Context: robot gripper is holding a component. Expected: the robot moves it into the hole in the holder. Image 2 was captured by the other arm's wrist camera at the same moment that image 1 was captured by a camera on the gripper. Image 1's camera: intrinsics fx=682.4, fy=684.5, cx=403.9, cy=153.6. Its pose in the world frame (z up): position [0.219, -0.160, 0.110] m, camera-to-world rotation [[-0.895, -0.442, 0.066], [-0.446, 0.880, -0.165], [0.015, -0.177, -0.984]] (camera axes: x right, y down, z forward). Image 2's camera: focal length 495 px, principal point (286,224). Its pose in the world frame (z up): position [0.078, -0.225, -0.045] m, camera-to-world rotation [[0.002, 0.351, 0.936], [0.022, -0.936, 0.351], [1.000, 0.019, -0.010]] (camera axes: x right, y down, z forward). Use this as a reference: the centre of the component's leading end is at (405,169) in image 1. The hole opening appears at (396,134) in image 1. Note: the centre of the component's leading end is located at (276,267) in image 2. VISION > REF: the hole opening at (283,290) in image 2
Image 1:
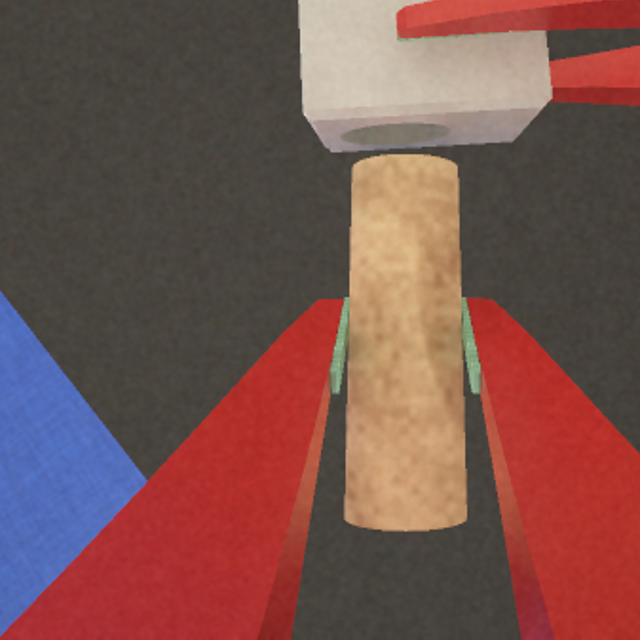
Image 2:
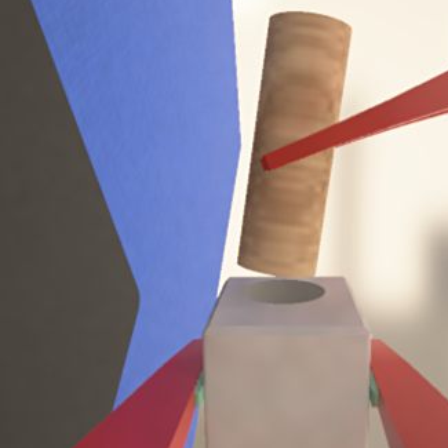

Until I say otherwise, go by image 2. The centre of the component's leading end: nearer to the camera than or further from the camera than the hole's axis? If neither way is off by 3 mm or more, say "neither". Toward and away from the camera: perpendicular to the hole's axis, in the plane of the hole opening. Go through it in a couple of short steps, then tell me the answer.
Image 2: tip at (276,267), hole at (283,290)
Image 1: tip at (405,169), hole at (396,134)
Let g be the gap along the axis, d the offset away from image 2's camera, and s the offset to the right in image 2
s ≈ -2.4 mm
In image 2 it looks 7.1 mm out along the axis: 0.96 g + 0.29 d = 7.1
In image 1 it looks 1.6 mm across the axis (right is positive): -1.0 d - 0.01 s = 1.6
Solving: g = 7.9 mm, d = -1.6 mm
Final answer: neither
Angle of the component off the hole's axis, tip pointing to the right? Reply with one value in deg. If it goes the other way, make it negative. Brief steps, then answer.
Tip at (276,267)
50 mm back along its center line: (299,105)
If it were straight, that would be at (275,103)
The difference has a component of 23.6 px to the right
At about 3.35 px/mm, that's 23.6 / 3.35 = 7.0 mm
Its tail end leans asin(7.0 / 50) = 8° that way, so its tip points to the left
Final answer: -8
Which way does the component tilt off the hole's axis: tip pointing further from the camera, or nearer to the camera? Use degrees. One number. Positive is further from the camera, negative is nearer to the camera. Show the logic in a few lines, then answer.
If it were straight, the component would be seen about 76° from end-on
It's seen about 79° from end-on
Its tail end leans 79 - 76 = 3° further from the camera, so its tip points nearer to the camera
Final answer: -3
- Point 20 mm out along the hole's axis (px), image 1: (401,220)
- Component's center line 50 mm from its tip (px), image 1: (405,394)
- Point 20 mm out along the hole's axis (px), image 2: (283,228)
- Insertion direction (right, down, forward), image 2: [0.00, 0.99, 0.16]
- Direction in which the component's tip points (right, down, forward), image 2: [-0.14, 0.98, 0.10]
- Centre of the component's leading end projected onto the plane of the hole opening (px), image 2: (276,292)
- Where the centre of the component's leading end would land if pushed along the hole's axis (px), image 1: (402,136)
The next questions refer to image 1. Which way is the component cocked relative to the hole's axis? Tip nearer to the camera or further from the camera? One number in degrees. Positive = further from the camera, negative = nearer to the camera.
8
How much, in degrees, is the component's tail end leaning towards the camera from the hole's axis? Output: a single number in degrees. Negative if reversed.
8
